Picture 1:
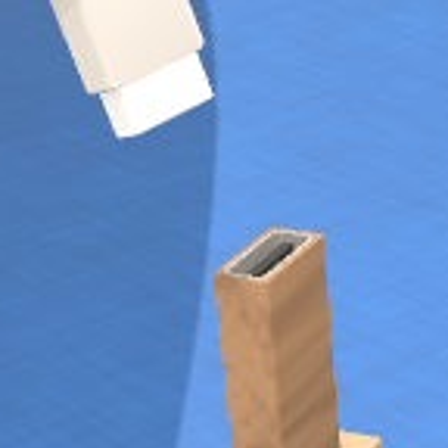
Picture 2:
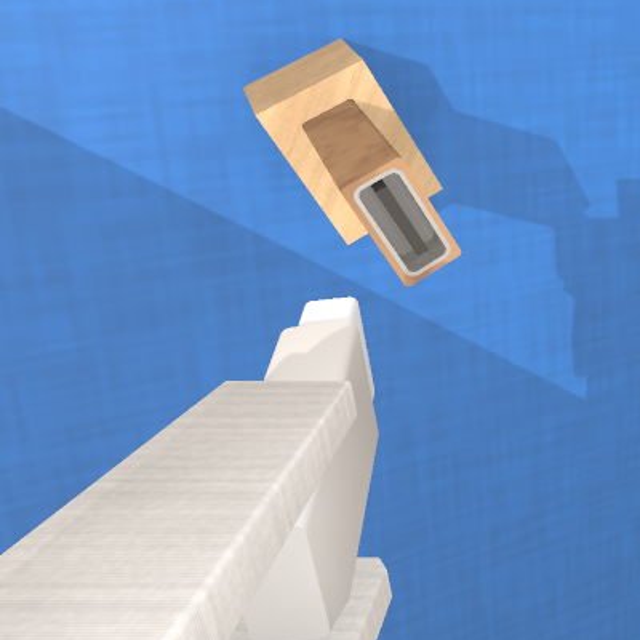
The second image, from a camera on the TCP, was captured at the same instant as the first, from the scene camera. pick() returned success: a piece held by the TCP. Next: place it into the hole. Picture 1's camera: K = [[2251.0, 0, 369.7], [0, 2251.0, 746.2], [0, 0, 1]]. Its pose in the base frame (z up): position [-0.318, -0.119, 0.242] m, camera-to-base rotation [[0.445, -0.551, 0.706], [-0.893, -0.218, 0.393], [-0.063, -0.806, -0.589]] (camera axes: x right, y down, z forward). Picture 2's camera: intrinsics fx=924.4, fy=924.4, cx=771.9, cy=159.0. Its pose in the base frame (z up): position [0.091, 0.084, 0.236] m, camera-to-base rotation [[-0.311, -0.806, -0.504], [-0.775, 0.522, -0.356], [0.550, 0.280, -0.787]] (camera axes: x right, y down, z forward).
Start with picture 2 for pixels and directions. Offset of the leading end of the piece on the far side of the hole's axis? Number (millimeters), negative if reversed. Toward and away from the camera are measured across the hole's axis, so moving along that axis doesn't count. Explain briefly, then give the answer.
Picture 2: leading end at [341, 349], hole at [403, 223]
Picture 1: leading end at [165, 117], hole at [268, 254]
Let g be the gap along the axis, d the offset away from picture 2's camera, and s the offset to the right in picture 2
s ≈ -17.7 mm
In picture 2 it looks 11.2 mm out along the axis: 0.4 g + 0.91 d + 0.11 s = 11.2
In picture 1 it looks 25.9 mm out along the axis: 0.92 g - 0.32 d - 0.24 s = 25.9
Solving: g = 24.8 mm, d = 3.6 mm
Answer: +3.6
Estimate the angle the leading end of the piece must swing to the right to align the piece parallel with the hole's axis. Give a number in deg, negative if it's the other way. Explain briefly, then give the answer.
Leading end at [341, 349]
30 mm back along its center line: [303, 491]
If it were straight, that would be at [383, 452]
The difference has a component of 90.1 px to the left
At about 9.01 px/mm, that's 90.1 / 9.01 = 10.0 mm
Its tail end leans asin(10.0 / 30) = 19° that way, so its leading end points to the right
Answer: -19
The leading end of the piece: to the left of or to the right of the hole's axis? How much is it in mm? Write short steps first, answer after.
Leading end at [341, 349], hole at [403, 223]
Gap along the axis ≈ 24.8 mm
Pushed straight in, it lands at [315, 286]
Its miss has a component of 108.4 px to the left
Scale that way ≈ 6.14 px/mm
Offset = 108.4 / 6.14 = 17.7 mm
Answer: 17.7 mm left
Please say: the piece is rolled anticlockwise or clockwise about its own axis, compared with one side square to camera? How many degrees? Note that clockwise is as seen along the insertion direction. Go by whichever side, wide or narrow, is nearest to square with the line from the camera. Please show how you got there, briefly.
Across its leading end, its midline runs from [315, 352] to [366, 346]
Square to the camera, that would run from [315, 345] to [366, 353]
So it's rolled about 20° anticlockwise
Answer: 20° anticlockwise
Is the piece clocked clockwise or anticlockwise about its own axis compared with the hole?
clockwise
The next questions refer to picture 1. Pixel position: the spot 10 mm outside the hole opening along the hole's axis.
[264, 203]
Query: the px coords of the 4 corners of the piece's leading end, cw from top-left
[115, 139], [193, 99], [215, 95], [136, 135]
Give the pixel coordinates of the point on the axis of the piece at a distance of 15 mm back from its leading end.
[133, 36]
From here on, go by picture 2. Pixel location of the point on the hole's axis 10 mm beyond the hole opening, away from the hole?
[417, 242]
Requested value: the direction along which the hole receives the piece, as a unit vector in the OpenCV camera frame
[-0.55, -0.28, 0.79]
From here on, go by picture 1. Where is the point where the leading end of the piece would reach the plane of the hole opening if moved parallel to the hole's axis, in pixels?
[181, 245]
